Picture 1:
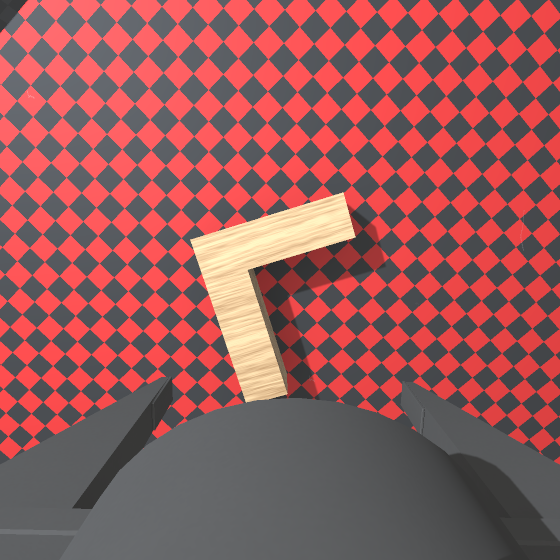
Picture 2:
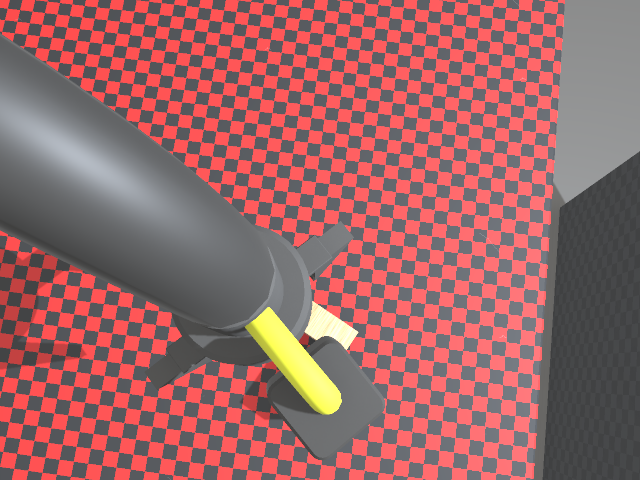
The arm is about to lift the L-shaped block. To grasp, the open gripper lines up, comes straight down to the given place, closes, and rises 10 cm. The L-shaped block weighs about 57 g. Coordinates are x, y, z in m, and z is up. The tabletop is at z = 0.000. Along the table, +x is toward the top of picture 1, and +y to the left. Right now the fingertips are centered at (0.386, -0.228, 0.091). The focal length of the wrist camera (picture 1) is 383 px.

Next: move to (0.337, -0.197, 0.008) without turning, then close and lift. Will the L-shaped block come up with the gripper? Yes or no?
No
